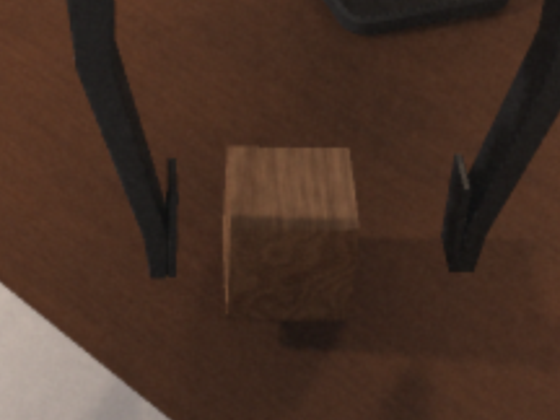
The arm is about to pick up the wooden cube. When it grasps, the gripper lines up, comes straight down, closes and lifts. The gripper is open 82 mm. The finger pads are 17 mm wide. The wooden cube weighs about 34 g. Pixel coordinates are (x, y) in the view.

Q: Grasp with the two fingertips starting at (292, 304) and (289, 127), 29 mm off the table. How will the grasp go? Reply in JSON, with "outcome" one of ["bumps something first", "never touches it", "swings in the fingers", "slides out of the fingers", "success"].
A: {"outcome": "success"}
